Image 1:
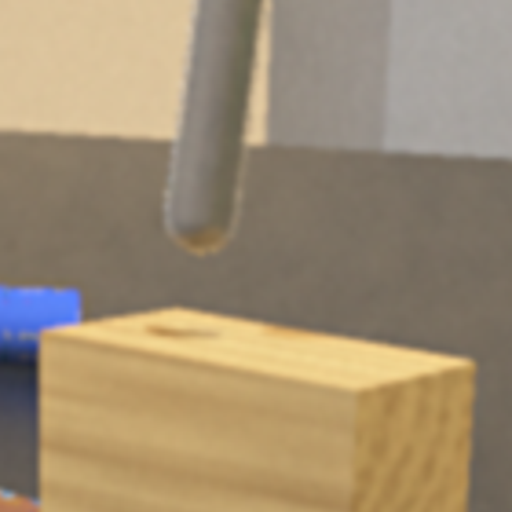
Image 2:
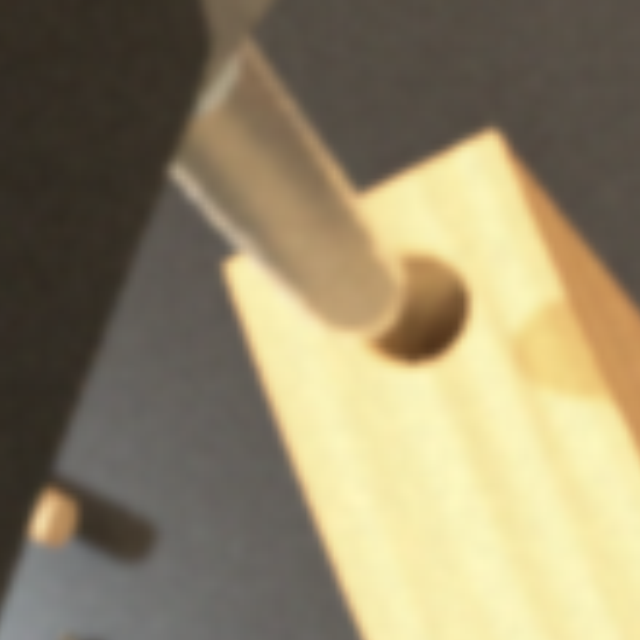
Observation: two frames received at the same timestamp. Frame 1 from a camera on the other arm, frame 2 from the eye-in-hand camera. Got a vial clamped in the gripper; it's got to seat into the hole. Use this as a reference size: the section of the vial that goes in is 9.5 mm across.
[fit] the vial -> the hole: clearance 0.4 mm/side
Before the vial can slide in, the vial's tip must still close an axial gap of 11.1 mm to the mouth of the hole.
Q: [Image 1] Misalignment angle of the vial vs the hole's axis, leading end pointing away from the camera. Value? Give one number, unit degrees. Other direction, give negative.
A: -3
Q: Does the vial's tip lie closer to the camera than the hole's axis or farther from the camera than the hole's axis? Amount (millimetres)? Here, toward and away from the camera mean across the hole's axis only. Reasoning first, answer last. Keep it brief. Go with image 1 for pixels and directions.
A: Image 1: leading end at [196, 252], hole at [186, 330]
Image 2: leading end at [361, 300], hole at [413, 306]
Let g be the gap along the axis, d the offset away from image 1's camera, and s the offset to the right in image 1
s ≈ 1.0 mm
In image 1 it looks 10.4 mm out along the axis: 0.98 g + 0.17 d = 10.4
In image 2 it looks 2.6 mm across the axis (down is positive): -0.97 d - 0.24 s = 2.6
Solving: g = 11.1 mm, d = -2.9 mm
Answer: Closer, 2.9 mm
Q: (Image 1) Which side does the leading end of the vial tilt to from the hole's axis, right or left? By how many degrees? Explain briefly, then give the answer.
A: Leading end at [196, 252]
20 mm back along its center line: [217, 100]
If it were straight, that would be at [200, 98]
The difference has a component of 16.8 px right
At about 7.89 px/mm, that's 16.8 / 7.89 = 2.1 mm
Its tail end leans asin(2.1 / 20) = 6° that way, so its leading end points left
Answer: Left, 6 degrees
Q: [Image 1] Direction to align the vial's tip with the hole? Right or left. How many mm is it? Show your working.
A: Leading end at [196, 252], hole at [186, 330]
Gap along the axis ≈ 11.1 mm
Pushed straight in, it lands at [193, 335]
Its miss has a component of 7.5 px right
Scale that way ≈ 7.65 px/mm
Offset = 7.5 / 7.65 = 1.0 mm
Answer: Left, 1.0 mm
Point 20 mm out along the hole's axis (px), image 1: [190, 181]
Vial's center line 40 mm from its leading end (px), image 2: [213, 111]
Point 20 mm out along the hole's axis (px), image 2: [329, 227]
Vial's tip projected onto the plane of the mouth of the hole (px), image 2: [407, 340]
